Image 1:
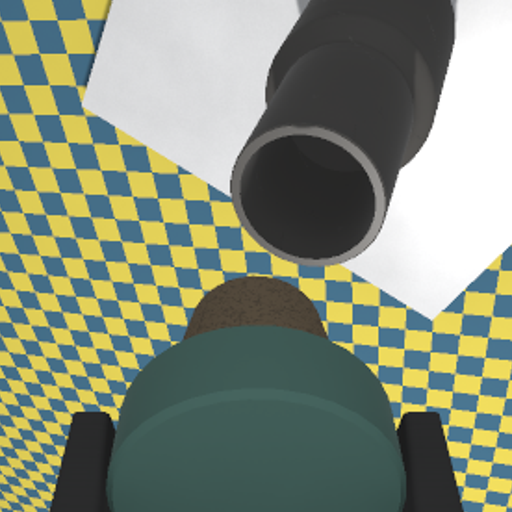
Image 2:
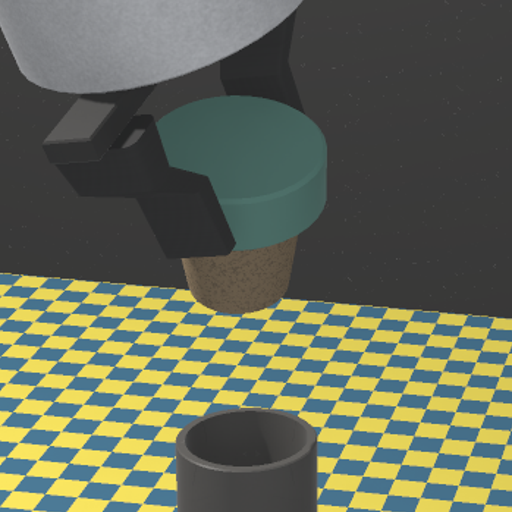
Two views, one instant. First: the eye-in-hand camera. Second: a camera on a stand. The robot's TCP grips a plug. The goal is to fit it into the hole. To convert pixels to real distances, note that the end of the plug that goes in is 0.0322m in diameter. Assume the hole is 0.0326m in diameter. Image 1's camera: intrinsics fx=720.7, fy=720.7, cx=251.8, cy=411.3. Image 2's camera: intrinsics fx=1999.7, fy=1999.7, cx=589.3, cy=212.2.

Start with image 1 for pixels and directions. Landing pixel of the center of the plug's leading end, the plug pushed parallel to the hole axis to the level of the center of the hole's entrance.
[309, 206]
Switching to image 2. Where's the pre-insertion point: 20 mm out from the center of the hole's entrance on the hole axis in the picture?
[245, 370]
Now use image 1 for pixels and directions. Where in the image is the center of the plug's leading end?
[255, 332]
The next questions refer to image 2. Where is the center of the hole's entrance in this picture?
[246, 438]
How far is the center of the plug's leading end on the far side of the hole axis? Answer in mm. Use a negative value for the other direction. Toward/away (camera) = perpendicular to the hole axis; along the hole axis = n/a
-0.4
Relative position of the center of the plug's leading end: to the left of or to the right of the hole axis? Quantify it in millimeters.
1.4 mm left
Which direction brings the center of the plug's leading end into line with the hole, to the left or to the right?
Right
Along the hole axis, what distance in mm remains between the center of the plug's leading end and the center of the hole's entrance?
45.4 mm
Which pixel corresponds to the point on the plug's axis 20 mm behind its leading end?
[237, 221]
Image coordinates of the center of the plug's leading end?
[238, 281]
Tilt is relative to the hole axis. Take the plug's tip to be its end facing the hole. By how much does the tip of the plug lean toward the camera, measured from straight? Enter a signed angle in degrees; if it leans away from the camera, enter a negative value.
-18°
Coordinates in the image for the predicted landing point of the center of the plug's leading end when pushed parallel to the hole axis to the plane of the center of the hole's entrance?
[241, 438]
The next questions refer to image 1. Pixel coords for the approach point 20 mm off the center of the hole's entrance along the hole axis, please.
[284, 251]
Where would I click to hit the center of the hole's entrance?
[306, 201]
